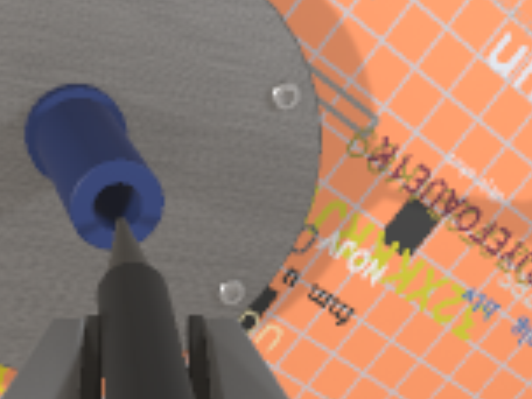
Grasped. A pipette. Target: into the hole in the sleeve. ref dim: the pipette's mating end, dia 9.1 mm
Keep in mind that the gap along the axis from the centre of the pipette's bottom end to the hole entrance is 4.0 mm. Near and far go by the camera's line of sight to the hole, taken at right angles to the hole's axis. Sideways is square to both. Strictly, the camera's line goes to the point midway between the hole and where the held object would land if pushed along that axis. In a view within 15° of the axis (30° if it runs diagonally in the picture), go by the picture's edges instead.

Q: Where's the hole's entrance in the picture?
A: (117, 206)

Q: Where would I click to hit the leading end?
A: (121, 222)

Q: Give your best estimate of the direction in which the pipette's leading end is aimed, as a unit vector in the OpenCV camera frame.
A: [-0.06, -0.36, 0.93]

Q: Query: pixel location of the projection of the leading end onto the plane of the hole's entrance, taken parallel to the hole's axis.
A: (116, 214)

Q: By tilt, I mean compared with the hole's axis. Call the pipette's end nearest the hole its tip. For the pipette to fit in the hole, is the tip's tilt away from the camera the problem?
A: Yes

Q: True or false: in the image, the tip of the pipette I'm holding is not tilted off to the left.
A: True

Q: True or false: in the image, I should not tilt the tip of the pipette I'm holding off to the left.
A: False
